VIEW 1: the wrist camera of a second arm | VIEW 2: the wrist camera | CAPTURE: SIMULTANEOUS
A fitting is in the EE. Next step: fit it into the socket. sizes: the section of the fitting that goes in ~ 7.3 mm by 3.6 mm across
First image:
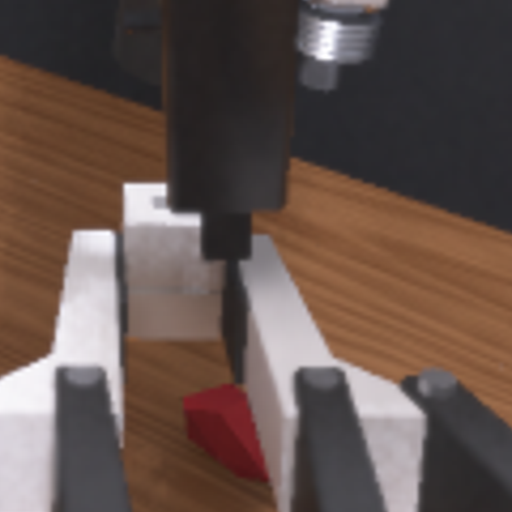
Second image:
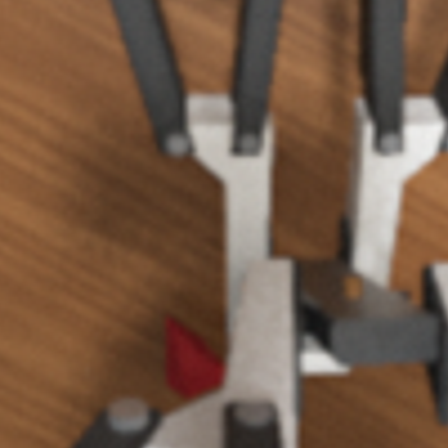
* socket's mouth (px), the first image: (174, 201)
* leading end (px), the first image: (225, 251)
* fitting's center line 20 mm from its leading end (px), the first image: (226, 155)
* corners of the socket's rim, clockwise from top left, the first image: (151, 195), (195, 196), (197, 208), (152, 207)
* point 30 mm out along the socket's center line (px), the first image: (184, 40)
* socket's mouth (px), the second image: (310, 346)
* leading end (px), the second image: (288, 266)
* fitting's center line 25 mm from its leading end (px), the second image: (313, 285)
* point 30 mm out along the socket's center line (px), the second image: (329, 419)
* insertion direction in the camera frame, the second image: [-0.13, -0.16, 0.98]
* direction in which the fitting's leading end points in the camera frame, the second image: [-0.22, 0.09, 0.97]
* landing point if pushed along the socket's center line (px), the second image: (286, 259)
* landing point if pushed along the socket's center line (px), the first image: (223, 274)
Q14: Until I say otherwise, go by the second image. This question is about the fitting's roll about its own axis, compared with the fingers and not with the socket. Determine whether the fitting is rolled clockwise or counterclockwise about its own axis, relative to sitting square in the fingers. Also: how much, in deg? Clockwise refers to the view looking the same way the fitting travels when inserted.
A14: Unclear from this view: somewhere between 26 deg clockwise and 9 deg counterclockwise. I'd look again from closer, or from another side.
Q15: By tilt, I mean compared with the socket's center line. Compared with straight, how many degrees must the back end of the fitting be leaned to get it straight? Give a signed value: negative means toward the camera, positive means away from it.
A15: +13°
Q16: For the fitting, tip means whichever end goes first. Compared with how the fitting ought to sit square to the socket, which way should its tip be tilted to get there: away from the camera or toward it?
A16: Toward it
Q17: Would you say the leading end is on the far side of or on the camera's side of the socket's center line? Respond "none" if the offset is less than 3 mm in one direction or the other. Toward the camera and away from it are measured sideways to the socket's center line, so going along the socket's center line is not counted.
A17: camera's side
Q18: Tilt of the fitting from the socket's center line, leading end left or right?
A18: left
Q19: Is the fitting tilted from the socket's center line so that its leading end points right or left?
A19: left
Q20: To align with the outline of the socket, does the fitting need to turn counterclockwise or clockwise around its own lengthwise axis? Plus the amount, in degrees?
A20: Unclear from this view: somewhere between 30 deg clockwise and 5 deg counterclockwise. I'd look again from closer, or from another side.
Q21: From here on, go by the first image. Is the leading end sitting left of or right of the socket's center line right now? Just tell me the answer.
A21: right
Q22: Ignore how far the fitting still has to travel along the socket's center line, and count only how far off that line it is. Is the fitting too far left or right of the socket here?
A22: right
